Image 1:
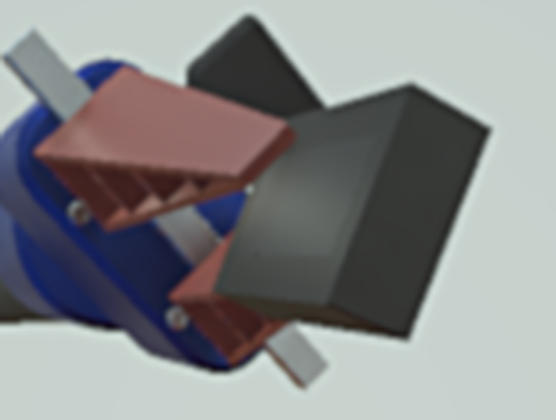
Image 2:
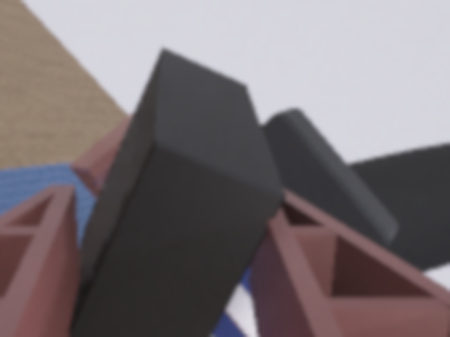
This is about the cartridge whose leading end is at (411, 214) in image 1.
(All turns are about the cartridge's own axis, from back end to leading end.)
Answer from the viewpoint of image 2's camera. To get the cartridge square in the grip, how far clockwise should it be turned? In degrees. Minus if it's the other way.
-24

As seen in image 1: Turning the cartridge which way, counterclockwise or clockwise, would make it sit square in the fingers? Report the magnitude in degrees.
24 degrees clockwise
